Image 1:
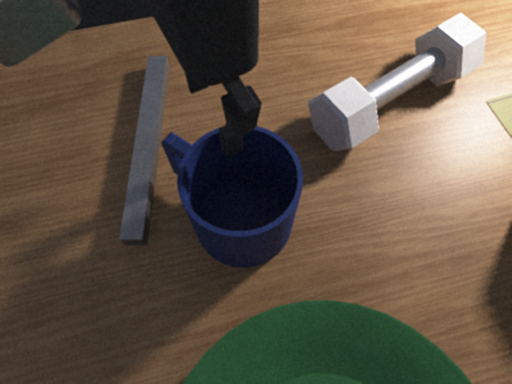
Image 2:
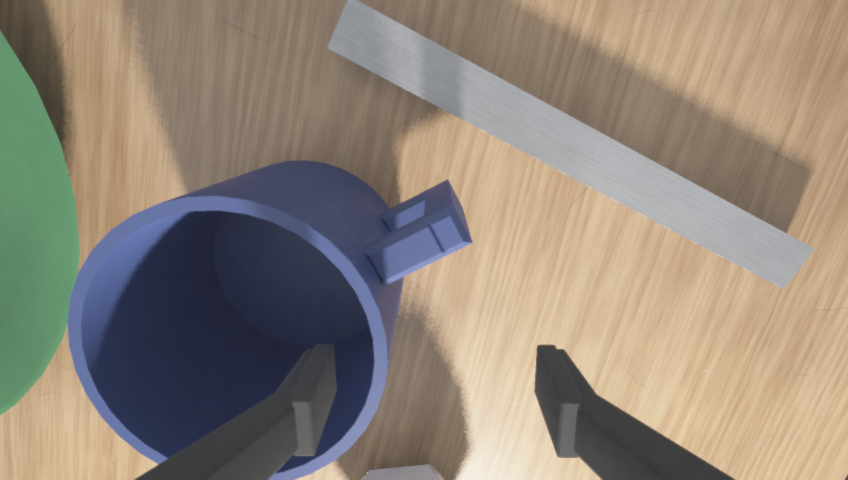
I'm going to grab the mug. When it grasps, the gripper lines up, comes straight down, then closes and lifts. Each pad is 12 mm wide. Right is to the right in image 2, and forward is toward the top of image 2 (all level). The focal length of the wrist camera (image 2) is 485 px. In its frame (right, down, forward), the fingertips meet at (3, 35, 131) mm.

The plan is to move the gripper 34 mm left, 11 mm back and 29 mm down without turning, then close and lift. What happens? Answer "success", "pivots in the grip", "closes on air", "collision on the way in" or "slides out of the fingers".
success
